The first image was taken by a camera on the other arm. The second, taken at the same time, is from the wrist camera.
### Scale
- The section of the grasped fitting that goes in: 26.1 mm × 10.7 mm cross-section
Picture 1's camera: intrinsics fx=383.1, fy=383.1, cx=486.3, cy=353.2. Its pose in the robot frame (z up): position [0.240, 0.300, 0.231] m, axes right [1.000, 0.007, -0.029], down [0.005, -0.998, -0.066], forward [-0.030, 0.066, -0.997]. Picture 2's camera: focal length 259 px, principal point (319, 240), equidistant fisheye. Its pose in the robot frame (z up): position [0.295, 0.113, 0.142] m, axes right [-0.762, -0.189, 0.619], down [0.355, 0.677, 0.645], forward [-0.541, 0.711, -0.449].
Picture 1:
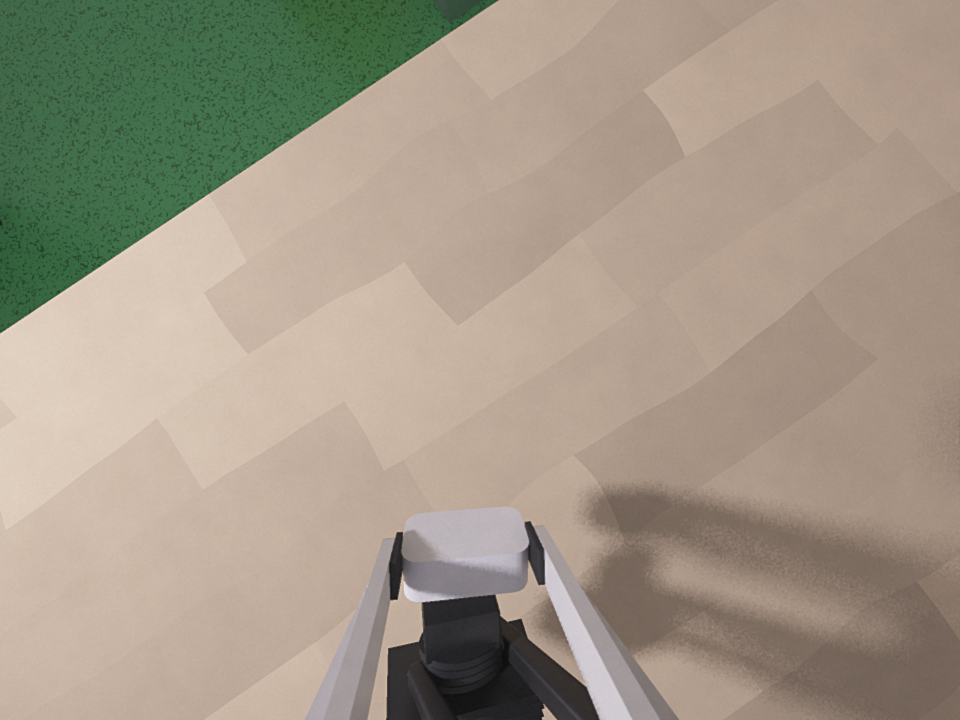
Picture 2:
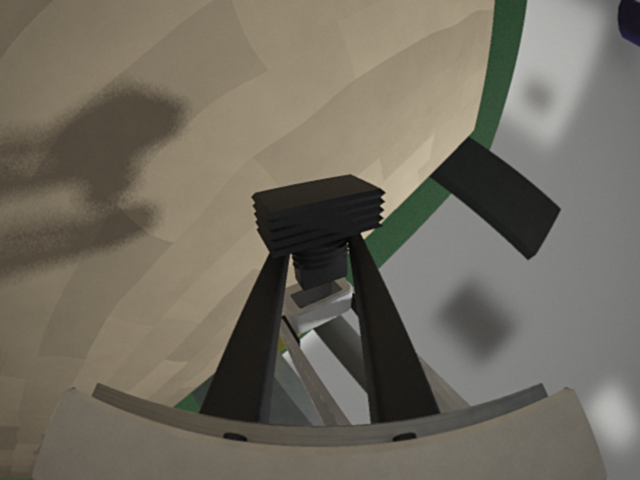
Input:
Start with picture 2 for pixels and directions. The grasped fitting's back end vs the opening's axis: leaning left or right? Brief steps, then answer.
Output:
Tip at (321, 278)
30 mm back along its center line: (319, 227)
If it were straight, that would be at (321, 228)
The difference has a component of 2.0 px left
At about 2.16 px/mm, that's 2.0 / 2.16 = 0.9 mm
Its back end leans asin(0.9 / 30) = 2° that way, so its tip points right
Final answer: left
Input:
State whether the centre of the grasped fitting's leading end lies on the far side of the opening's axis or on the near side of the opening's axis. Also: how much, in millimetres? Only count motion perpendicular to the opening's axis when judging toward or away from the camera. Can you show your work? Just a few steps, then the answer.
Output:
Picture 2: tip at (321, 278), opening at (316, 292)
Picture 1: tip at (460, 605), opening at (466, 575)
Let g be the gap along the axis, d the offset away from picture 2's camera, and s the offset to the right in picture 2
s ≈ 2.9 mm
In picture 2 it looks 7.5 mm out along the axis: 0.72 g + 0.7 d - 0.01 s = 7.5
In picture 1 it looks 8.6 mm out along the axis: 0.72 g - 0.57 d + 0.39 s = 8.6
Solving: g = 10.4 mm, d = 0.0 mm
Final answer: 0.0 mm
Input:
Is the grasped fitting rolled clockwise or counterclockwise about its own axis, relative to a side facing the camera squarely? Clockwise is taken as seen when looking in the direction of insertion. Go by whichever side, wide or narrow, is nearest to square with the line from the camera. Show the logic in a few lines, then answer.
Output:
Across its tip, its midline runs from (300, 285) to (342, 271)
Square to the camera, that would run from (298, 279) to (345, 276)
So it's rolled about 25° counterclockwise
Final answer: counterclockwise
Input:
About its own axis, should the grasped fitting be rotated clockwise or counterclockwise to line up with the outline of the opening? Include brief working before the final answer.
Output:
Across its tip, its midline runs from (300, 285) to (342, 271)
Matched to the opening, that would run from (301, 286) to (340, 269)
So it's rolled about 6° clockwise
Final answer: counterclockwise
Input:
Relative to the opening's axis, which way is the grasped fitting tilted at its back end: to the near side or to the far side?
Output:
far side
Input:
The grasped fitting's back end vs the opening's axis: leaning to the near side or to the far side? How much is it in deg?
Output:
far side, 2°
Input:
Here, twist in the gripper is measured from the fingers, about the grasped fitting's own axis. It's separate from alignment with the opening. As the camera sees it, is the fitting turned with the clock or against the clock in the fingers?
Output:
against
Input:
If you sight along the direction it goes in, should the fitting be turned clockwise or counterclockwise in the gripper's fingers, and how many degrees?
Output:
Clockwise, 26 degrees
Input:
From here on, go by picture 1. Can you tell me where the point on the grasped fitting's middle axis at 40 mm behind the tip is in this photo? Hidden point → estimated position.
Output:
(463, 688)
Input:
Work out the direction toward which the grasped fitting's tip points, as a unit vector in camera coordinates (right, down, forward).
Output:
[-0.01, -0.96, -0.28]
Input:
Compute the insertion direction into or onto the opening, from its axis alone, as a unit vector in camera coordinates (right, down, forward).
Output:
[0.00, -0.97, -0.24]
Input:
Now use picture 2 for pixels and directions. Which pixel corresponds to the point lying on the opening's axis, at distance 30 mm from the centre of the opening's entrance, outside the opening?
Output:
(315, 247)
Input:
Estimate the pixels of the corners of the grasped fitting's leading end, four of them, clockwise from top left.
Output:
(296, 279), (337, 266), (346, 276), (303, 291)
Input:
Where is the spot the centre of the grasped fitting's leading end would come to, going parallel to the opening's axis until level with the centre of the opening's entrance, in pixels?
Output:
(321, 292)
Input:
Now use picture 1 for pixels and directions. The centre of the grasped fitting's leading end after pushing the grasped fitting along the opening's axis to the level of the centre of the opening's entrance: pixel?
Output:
(459, 579)
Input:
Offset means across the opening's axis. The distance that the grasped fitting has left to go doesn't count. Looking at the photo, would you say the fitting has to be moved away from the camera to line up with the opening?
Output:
Yes
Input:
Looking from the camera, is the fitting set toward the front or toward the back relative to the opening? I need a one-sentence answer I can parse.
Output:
It is set toward the front.
